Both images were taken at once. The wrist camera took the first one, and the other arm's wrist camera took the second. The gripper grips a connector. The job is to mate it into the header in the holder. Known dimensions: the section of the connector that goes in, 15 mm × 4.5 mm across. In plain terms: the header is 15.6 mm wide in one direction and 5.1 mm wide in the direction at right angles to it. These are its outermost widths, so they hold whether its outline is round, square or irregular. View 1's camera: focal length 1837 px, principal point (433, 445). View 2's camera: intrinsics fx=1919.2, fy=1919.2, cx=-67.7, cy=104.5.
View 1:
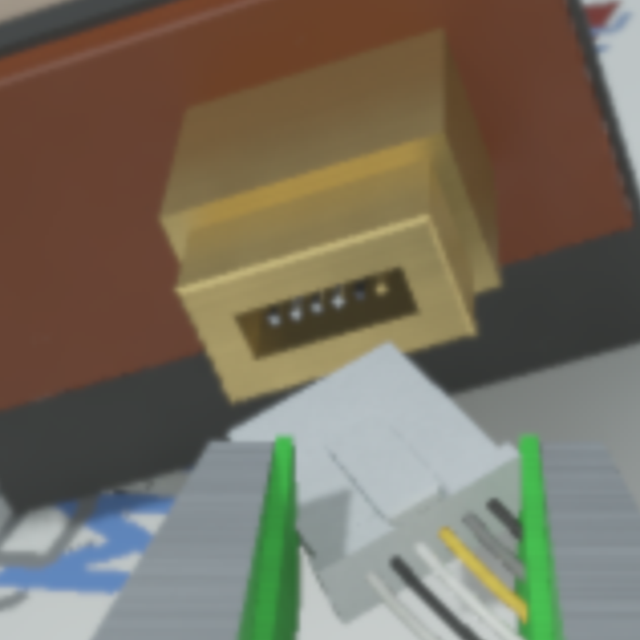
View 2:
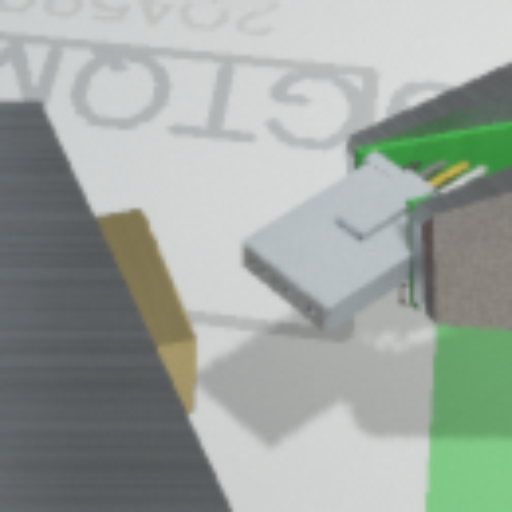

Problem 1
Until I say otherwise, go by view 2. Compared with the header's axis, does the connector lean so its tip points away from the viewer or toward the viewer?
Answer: toward

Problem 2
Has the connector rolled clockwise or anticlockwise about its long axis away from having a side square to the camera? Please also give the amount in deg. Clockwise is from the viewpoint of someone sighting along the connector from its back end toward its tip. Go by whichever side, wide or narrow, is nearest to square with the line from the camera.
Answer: clockwise, 33°

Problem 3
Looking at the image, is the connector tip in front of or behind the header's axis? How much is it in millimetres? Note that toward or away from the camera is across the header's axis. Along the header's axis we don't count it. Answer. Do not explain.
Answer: 0.0 mm

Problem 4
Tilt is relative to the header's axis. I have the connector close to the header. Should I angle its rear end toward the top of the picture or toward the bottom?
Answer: Bottom

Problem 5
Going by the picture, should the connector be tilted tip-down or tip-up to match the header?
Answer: tip-up

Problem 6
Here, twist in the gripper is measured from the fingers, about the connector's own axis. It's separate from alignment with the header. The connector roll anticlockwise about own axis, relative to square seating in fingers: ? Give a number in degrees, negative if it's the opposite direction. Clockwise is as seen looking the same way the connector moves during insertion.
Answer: +22
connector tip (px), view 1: (318, 407)
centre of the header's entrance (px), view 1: (326, 314)
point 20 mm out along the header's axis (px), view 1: (314, 450)
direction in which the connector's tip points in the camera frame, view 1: [-0.38, -0.41, 0.83]
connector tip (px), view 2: (282, 287)
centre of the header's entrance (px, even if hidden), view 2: (169, 308)
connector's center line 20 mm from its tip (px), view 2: (399, 212)
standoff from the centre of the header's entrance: 14.2 mm
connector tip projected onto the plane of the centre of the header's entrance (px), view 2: (169, 307)
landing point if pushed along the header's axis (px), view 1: (326, 313)

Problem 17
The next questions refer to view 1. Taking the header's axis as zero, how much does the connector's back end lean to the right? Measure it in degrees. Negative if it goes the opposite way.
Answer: +21

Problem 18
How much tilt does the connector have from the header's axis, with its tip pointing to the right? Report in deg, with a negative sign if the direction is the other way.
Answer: -21
